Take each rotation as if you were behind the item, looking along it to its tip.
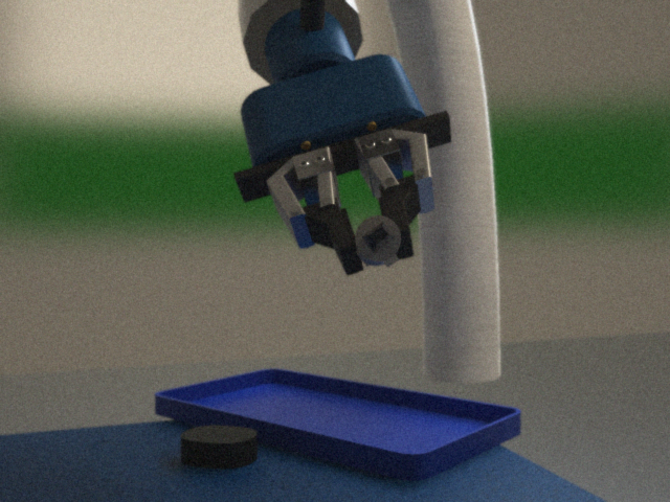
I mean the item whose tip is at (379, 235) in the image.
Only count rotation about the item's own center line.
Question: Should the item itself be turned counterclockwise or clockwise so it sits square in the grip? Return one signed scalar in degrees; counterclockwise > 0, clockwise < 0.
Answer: 21

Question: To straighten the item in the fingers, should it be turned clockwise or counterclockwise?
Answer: Counterclockwise
